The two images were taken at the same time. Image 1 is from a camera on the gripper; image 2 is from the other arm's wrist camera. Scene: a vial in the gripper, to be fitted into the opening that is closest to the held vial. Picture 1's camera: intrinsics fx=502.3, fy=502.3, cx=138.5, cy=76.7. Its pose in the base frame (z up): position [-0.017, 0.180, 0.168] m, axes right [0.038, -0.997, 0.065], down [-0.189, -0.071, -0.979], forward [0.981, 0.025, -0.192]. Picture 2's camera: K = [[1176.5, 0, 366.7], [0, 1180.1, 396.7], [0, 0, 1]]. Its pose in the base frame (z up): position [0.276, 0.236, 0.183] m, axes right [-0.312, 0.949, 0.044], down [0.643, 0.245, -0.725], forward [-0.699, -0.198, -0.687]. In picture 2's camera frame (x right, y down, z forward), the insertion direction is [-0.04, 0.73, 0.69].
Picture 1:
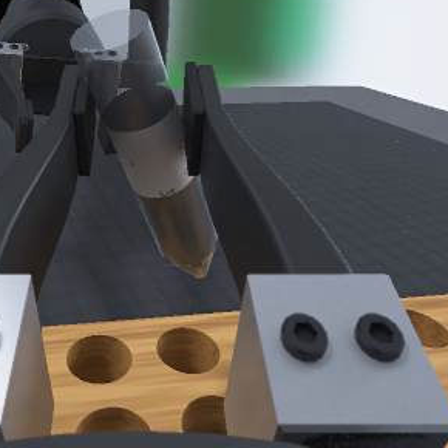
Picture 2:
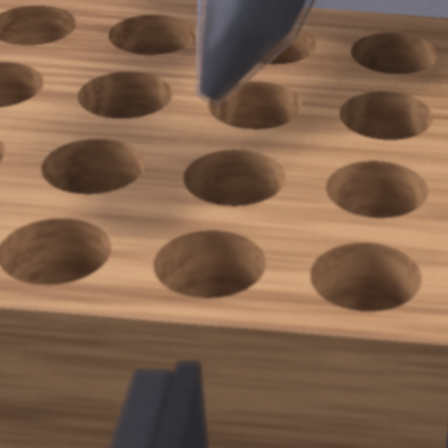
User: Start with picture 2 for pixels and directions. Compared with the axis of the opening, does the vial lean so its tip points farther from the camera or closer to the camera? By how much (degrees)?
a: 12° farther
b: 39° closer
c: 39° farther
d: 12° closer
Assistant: d

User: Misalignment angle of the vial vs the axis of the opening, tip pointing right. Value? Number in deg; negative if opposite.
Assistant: -27

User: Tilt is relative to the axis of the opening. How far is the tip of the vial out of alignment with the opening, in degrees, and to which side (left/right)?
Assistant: 27 degrees, left

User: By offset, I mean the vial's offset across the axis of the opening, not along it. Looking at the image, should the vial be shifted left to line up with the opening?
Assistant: Yes

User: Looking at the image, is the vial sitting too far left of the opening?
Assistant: No

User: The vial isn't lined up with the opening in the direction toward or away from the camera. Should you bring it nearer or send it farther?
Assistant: Nearer

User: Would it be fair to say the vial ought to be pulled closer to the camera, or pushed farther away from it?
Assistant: pulled

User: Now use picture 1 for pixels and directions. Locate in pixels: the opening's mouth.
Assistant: (188,349)

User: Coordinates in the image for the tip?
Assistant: (200,271)

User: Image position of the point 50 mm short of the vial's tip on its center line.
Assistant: (153,147)

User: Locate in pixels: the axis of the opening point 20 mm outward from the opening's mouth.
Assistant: (193,292)

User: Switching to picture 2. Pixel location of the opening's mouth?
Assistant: (209,263)

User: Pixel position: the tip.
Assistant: (207,99)

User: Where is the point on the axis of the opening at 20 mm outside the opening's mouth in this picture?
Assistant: (204,166)

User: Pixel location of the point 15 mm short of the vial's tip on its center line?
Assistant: (246,15)

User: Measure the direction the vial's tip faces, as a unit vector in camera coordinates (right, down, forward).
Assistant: [-0.47, 0.78, 0.41]

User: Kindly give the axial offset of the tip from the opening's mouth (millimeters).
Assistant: 30.0 mm

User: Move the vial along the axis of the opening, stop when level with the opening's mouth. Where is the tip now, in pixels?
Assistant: (215,247)

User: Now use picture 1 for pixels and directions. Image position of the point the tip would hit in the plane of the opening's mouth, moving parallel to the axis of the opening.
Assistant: (191,360)
